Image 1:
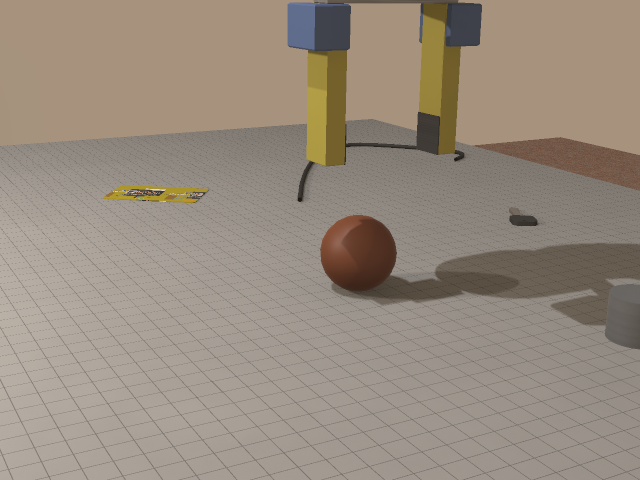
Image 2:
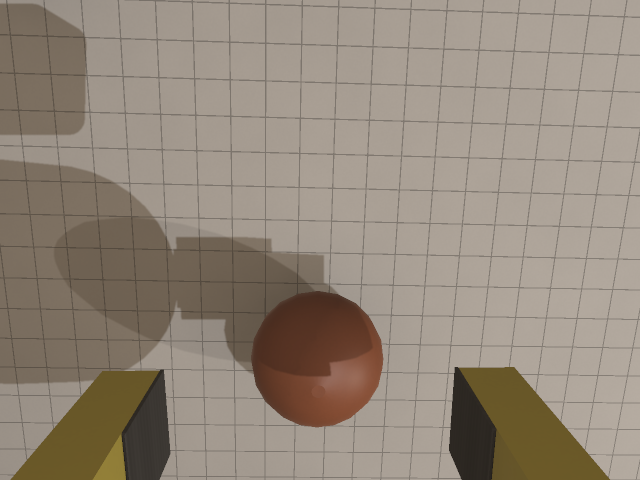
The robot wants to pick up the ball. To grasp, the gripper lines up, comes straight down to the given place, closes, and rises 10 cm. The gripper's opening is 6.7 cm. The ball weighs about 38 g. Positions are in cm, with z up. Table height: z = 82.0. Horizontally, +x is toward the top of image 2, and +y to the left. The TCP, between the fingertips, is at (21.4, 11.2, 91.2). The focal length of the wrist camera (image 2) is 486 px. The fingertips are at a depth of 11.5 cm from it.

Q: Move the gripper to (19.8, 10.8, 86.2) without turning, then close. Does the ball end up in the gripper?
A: No.

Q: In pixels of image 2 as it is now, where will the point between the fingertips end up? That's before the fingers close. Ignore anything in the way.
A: (323, 367)

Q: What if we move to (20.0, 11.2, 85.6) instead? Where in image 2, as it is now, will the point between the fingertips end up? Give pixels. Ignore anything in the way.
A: (310, 356)
